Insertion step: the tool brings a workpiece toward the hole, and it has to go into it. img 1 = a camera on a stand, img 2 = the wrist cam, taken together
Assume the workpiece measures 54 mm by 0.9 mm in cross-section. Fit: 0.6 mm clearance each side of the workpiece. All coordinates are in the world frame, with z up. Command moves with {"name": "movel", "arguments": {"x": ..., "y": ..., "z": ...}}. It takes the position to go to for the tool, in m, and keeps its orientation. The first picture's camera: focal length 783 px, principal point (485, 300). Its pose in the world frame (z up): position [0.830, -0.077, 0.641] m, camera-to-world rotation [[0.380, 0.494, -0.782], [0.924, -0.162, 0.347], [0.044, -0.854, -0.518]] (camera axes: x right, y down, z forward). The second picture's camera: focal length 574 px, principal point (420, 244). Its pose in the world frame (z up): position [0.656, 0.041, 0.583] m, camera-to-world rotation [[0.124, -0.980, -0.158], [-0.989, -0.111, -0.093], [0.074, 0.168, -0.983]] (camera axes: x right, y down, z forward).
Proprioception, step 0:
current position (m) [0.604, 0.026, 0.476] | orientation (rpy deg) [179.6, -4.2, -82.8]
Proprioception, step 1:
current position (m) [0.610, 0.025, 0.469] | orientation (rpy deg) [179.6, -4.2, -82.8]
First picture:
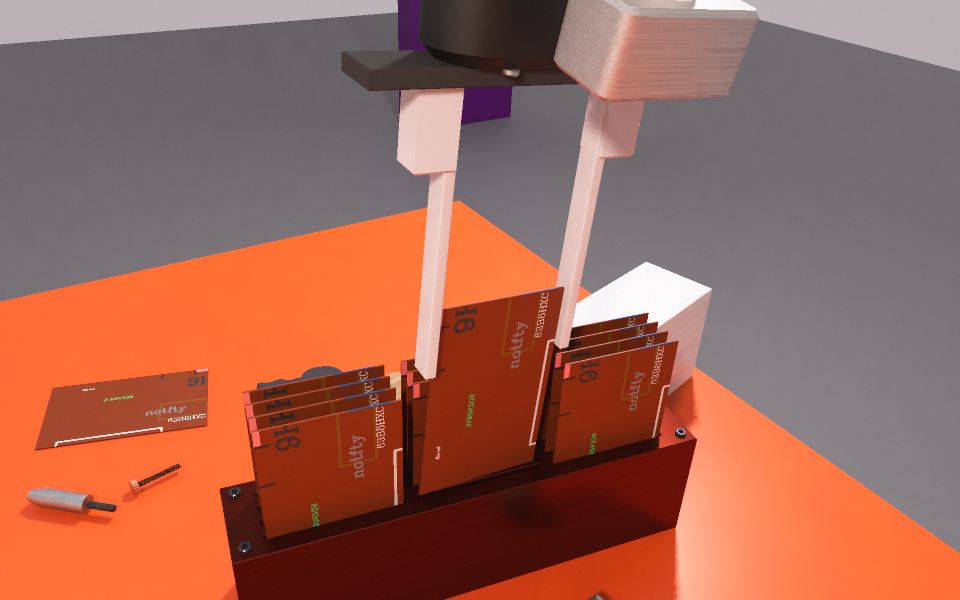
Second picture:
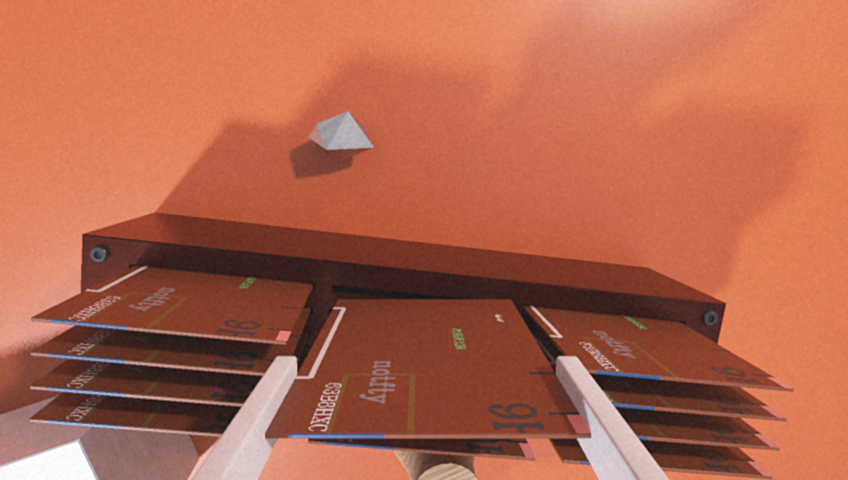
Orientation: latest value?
[179.6, -4.2, -82.8]
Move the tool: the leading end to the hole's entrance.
{"name": "movel", "arguments": {"x": 0.610, "y": 0.026, "z": 0.467}}
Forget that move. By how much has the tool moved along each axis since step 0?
[0.006, -0.001, -0.007]
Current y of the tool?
0.025
